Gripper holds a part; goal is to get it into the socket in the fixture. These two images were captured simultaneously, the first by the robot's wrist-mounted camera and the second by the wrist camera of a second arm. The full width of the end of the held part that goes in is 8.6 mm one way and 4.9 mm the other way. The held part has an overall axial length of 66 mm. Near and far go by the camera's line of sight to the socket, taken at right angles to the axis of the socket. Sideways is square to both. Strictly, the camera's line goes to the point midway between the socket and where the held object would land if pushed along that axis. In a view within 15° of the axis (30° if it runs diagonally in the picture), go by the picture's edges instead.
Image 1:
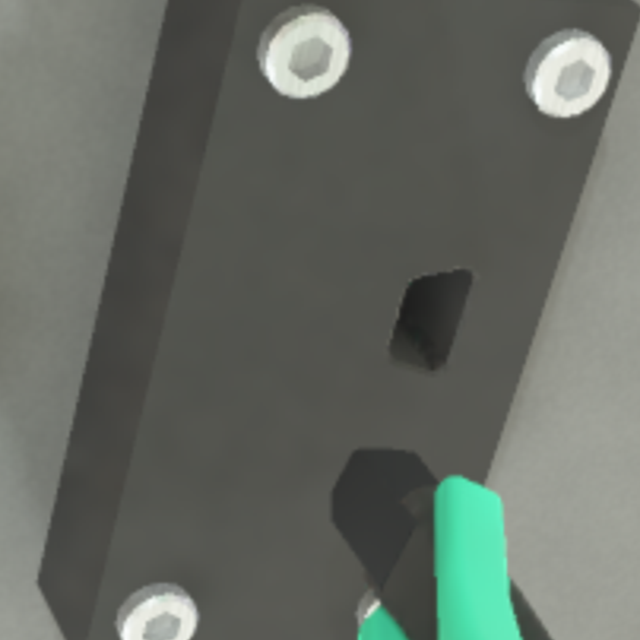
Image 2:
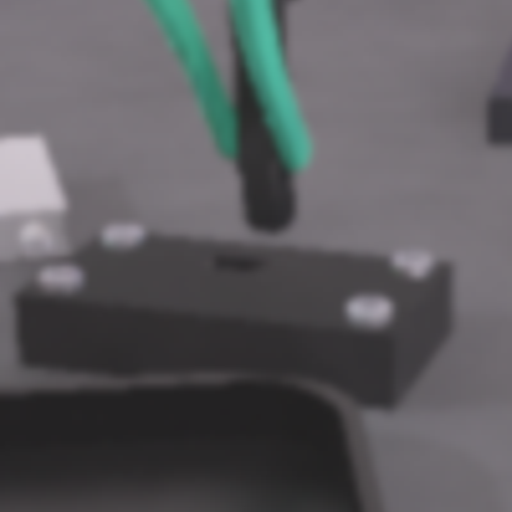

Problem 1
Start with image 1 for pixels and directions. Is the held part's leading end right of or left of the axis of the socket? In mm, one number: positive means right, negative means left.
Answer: -12

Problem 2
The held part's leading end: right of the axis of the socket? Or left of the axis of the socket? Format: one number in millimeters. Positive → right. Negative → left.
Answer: -12

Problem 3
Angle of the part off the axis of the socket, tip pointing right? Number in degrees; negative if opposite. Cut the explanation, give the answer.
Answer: -1

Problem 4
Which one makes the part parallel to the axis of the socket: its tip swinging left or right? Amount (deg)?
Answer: Right, 1°

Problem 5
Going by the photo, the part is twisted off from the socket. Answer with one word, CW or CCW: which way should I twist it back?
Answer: CCW

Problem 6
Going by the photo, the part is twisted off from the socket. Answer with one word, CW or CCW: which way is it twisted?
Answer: CW

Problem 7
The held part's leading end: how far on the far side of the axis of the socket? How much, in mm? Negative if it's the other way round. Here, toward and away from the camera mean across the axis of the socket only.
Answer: 0
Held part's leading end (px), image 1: [358, 476]
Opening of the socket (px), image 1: [430, 321]
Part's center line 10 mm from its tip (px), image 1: [410, 546]
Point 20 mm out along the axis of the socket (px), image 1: [538, 456]
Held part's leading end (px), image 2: [267, 230]
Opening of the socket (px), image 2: [235, 262]
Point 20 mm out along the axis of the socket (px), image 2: [232, 146]
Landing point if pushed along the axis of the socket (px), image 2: [269, 284]
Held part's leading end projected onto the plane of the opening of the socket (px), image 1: [315, 414]
